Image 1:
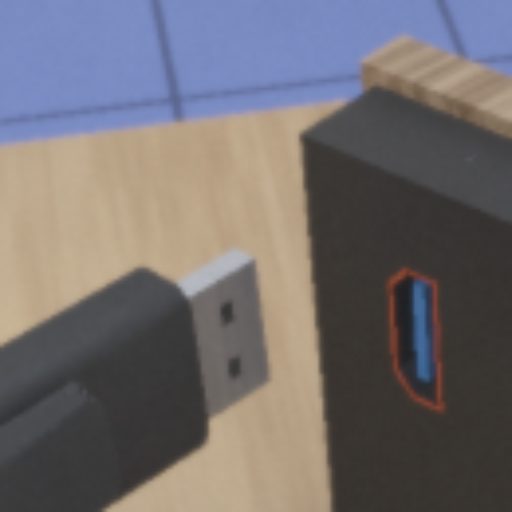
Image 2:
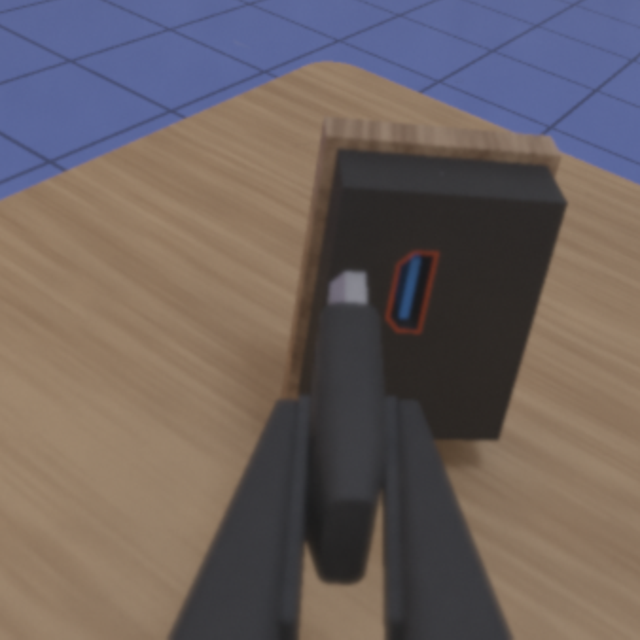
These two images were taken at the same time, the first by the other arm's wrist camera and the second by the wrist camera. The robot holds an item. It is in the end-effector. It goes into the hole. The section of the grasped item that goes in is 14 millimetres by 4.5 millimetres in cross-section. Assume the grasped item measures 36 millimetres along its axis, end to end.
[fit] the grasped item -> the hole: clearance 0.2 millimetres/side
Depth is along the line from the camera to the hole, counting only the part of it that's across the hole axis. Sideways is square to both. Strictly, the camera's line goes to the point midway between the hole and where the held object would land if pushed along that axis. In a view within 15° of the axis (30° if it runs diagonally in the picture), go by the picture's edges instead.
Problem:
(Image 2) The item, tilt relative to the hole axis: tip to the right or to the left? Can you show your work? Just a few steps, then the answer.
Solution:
Tip at [343, 311]
30 mm back along its center line: [345, 491]
If it were straight, that would be at [365, 492]
The difference has a component of 19.7 px to the left
At about 9.17 px/mm, that's 19.7 / 9.17 = 2.1 mm
Its rear end leans asin(2.1 / 30) = 4° that way, so its tip points to the right
Answer: right
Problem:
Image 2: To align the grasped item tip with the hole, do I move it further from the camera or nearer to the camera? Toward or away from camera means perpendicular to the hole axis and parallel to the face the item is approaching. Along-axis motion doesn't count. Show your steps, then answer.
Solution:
Image 2: tip at [343, 311], hole at [410, 292]
Image 1: tip at [248, 311], hole at [415, 337]
Let g be the gap along the axis, d the offset away from image 2's camera, and s the offset to the right in image 2
s ≈ -10.1 mm
In image 2 it looks 0.4 mm out along the axis: 0.64 g + 0.77 d + 0.04 s = 0.4
In image 1 it looks -11.4 mm across the axis (down is positive): 0.85 d + 0.52 s = -11.4
Solving: g = 10.0 mm, d = -7.2 mm
Answer: further
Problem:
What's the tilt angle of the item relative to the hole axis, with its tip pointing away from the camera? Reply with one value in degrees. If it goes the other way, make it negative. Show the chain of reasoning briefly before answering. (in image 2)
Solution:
Tip at [343, 311]
30 mm back along its center line: [345, 491]
If it were straight, that would be at [365, 492]
The difference has a component of 4.4 px nearer to the camera
At about 6.36 px/mm, that's 4.4 / 6.36 = 0.7 mm
Its rear end leans asin(0.7 / 30) = 1° that way, so its tip points further from the camera
Answer: 1
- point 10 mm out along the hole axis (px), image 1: [345, 390]
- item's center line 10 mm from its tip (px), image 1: [167, 360]
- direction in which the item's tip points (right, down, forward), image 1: [0.64, -0.44, 0.63]
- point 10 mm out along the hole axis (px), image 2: [420, 337]
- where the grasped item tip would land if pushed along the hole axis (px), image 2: [337, 267]
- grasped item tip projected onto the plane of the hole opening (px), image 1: [319, 261]
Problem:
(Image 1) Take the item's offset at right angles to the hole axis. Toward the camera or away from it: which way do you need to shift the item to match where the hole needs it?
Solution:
Toward
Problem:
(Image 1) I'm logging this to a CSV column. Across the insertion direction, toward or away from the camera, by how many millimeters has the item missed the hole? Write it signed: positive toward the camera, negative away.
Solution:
-5.2
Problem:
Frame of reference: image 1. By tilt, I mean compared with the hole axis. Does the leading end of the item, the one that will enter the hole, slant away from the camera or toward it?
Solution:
toward
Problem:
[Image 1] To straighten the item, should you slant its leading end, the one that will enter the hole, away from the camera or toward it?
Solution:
away
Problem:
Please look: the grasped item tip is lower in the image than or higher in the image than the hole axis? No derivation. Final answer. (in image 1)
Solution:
higher
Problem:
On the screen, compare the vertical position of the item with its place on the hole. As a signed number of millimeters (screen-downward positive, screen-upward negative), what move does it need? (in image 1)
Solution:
+11.3 mm
